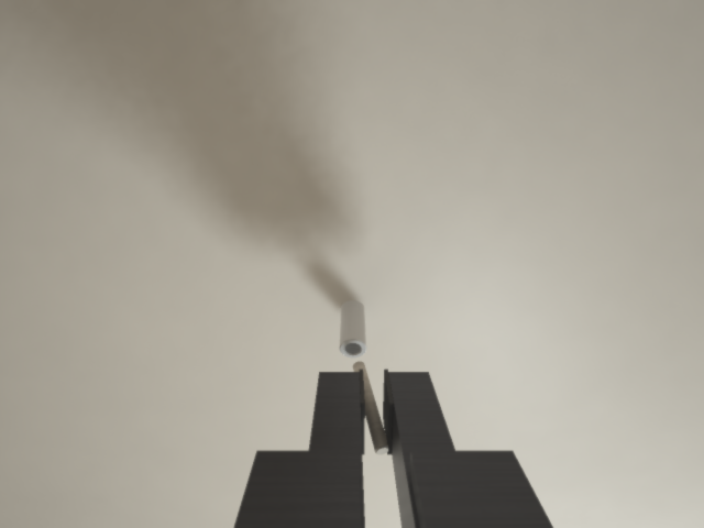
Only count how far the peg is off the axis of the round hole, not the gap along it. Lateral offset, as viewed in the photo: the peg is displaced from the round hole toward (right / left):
Right
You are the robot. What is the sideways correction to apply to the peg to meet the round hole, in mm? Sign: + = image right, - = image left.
-2 mm
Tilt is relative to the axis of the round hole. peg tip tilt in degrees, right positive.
-12
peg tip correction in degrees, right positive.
12
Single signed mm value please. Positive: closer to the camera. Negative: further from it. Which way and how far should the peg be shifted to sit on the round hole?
4
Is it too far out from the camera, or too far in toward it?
Too far out from the camera, 4 mm.
